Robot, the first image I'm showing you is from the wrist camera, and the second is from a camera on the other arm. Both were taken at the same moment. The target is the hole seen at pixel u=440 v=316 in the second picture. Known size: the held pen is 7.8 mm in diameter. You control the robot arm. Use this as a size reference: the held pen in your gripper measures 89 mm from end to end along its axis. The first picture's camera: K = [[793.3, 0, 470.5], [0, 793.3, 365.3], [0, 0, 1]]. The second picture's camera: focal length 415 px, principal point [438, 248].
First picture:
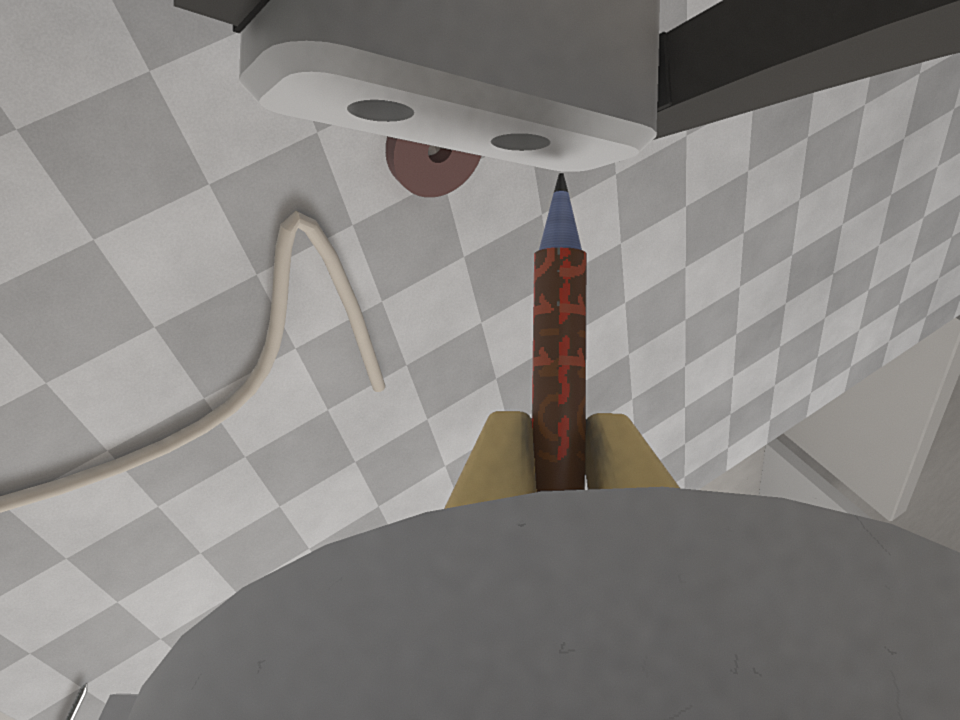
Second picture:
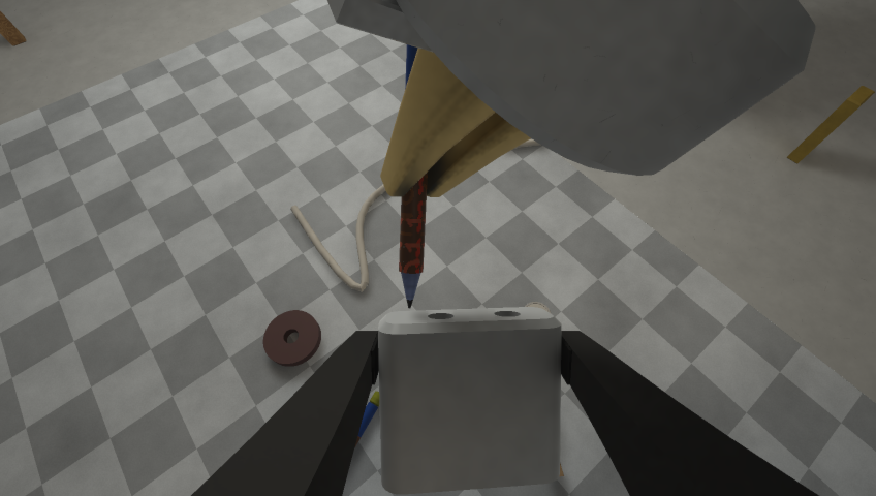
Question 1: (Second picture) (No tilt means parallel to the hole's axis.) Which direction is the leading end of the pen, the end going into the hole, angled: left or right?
left

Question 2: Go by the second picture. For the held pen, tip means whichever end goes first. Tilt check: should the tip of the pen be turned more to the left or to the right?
right

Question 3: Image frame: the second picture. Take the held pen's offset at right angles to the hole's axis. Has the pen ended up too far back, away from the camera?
Yes

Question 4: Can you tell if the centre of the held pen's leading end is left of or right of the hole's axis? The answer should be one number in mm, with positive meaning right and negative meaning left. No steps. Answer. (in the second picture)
-10.0

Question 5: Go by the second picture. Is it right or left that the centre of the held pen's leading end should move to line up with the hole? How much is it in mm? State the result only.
Right, 10.0 mm

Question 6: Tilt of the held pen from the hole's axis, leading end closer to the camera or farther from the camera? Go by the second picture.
Farther

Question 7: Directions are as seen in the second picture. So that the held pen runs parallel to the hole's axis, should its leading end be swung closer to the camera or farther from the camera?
Closer

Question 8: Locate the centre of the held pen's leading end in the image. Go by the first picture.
[561, 173]

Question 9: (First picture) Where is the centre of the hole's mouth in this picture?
[520, 142]

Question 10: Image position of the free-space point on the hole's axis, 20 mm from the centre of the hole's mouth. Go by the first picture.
[516, 285]

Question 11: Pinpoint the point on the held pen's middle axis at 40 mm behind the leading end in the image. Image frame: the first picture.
[558, 442]

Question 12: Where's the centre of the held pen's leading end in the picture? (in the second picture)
[409, 308]

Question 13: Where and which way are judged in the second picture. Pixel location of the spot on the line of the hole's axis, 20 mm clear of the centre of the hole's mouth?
[440, 253]

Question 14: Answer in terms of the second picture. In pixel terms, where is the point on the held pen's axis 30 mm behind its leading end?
[413, 215]

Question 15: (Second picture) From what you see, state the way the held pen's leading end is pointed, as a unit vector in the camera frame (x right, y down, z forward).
[-0.05, 0.99, 0.16]

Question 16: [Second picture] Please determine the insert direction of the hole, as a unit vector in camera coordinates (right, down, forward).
[0.01, 1.00, 0.07]

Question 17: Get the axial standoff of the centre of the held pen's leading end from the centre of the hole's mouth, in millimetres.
2.2 mm

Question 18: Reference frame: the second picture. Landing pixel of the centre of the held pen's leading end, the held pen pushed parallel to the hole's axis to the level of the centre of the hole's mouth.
[409, 314]

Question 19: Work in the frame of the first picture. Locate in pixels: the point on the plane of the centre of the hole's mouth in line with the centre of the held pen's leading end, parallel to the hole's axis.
[561, 158]
